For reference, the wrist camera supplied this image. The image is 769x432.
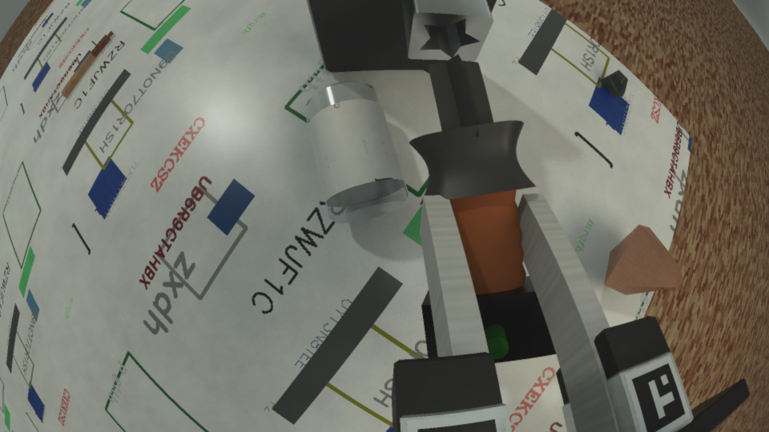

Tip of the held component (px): (451, 66)
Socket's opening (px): (448, 39)
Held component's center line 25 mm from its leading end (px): (468, 140)
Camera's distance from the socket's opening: 10.8 cm
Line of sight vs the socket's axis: 50 degrees
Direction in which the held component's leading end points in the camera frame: [-0.16, -0.99, -0.01]
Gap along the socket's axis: 10.0 mm
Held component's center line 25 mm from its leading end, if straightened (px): (461, 136)
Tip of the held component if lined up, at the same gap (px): (453, 62)
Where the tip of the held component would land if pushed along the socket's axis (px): (447, 43)

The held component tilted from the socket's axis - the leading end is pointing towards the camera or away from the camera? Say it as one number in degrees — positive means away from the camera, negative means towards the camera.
-11

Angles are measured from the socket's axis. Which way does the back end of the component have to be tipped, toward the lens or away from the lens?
Toward the lens

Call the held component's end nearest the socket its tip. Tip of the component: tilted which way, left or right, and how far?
4° to the left

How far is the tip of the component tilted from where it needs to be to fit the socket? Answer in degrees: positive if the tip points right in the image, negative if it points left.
-4°

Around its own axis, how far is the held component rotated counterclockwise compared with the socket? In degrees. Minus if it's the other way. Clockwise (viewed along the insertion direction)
17

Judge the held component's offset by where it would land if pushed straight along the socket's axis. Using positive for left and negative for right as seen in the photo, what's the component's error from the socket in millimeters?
+0.8 mm

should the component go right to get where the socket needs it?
yes

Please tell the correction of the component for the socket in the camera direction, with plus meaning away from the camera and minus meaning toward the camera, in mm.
-2.2 mm
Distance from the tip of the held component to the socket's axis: 2.3 mm
